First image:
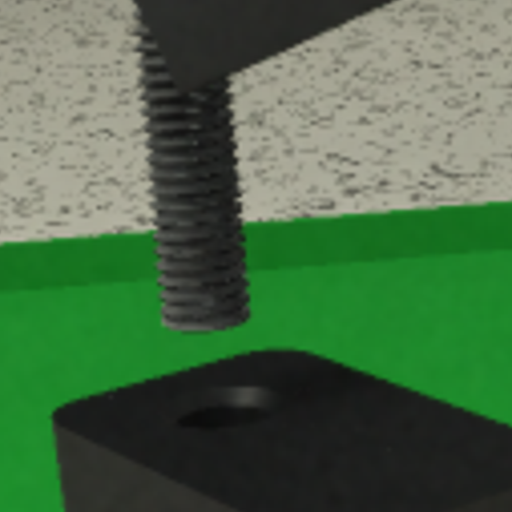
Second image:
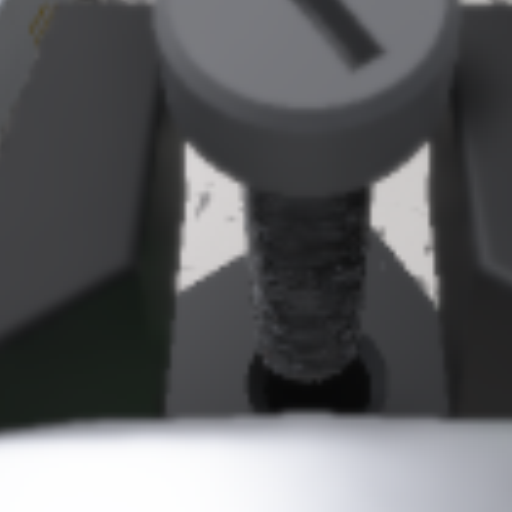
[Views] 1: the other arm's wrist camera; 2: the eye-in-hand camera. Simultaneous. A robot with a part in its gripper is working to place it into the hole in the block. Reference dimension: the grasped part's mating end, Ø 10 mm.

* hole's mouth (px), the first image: (222, 406)
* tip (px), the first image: (206, 320)
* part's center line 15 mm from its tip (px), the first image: (194, 180)
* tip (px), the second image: (307, 334)
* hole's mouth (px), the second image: (317, 382)
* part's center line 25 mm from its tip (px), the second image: (307, 204)
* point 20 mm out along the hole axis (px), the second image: (311, 295)
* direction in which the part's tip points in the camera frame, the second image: [0.00, 0.61, 0.79]
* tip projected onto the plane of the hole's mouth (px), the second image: (310, 374)
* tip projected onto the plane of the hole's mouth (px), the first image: (215, 409)

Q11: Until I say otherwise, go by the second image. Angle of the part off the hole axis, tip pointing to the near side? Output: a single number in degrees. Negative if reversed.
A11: -1

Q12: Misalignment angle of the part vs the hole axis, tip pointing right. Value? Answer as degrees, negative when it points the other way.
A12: -2

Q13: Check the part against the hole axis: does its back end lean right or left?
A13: right

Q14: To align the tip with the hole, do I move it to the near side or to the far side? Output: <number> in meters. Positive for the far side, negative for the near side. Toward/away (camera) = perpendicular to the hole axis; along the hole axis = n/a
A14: -0.0008

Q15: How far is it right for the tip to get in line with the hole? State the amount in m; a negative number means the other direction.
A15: +0.0007

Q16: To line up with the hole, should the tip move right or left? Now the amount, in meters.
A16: 0.0007 m right

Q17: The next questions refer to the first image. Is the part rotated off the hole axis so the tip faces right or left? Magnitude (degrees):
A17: 1° left
